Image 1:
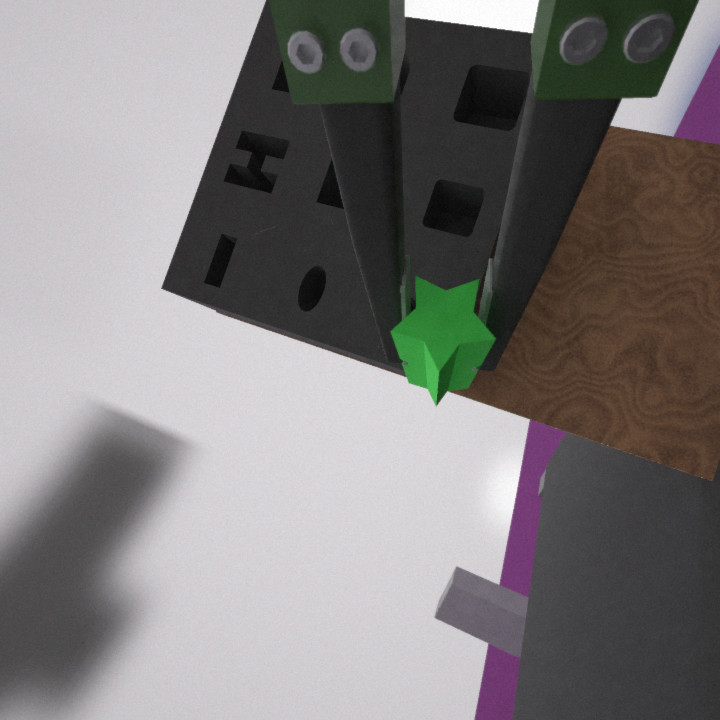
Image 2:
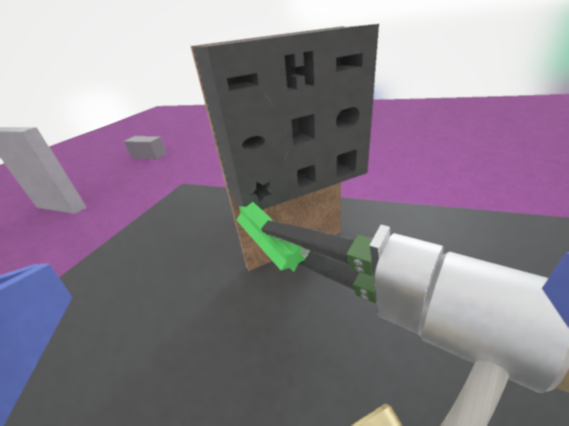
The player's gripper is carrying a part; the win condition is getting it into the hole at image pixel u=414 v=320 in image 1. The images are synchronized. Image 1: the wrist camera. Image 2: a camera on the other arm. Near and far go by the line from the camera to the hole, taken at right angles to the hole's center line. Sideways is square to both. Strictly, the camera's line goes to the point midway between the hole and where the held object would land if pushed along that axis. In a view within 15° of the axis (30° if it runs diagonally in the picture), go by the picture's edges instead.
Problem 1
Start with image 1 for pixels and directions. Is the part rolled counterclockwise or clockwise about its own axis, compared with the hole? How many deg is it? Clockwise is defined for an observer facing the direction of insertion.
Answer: counterclockwise, 14 degrees
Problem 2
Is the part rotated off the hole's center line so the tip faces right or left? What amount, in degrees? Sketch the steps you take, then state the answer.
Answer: Tip at (438, 376)
50 mm back along its center line: (440, 351)
If it were straight, that would be at (430, 365)
The difference has a component of 10.5 px right
At about 3.14 px/mm, that's 10.5 / 3.14 = 3.3 mm
Its tail end leans asin(3.3 / 50) = 4° that way, so its tip points left
=> left, 4 degrees
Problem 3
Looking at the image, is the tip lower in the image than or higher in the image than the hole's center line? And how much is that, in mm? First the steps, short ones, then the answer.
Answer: Tip at (438, 376), hole at (414, 320)
Gap along the axis ≈ 2.2 mm
Pushed straight in, it lands at (438, 376)
Its miss has a component of 57.6 px down in the image
Scale that way ≈ 2.25 px/mm
Offset = 57.6 / 2.25 = 25.6 mm
=> lower, 25.6 mm
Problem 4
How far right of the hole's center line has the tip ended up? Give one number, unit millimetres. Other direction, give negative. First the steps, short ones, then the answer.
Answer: Tip at (438, 376), hole at (414, 320)
Gap along the axis ≈ 2.2 mm
Pushed straight in, it lands at (438, 376)
Its miss has a component of 23.1 px right
Scale that way ≈ 2.29 px/mm
Offset = 23.1 / 2.29 = 10.1 mm
=> 10.1
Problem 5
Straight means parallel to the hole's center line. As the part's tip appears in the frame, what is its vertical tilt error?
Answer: Tip tilted down
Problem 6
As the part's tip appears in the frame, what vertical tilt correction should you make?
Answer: Tip tilted up
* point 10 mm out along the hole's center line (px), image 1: (412, 315)
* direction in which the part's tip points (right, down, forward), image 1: [0.16, 0.20, 0.97]
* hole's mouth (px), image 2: (261, 191)
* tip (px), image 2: (247, 213)
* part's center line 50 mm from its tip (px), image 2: (271, 237)
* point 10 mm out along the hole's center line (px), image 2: (265, 195)
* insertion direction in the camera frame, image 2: [-0.44, -0.48, 0.76]
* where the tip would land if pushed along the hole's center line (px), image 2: (246, 212)
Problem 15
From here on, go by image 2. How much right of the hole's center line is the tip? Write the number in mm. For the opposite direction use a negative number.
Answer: -26.4
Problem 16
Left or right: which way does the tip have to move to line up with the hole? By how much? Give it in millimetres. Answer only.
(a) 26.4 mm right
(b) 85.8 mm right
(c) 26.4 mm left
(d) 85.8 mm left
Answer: a
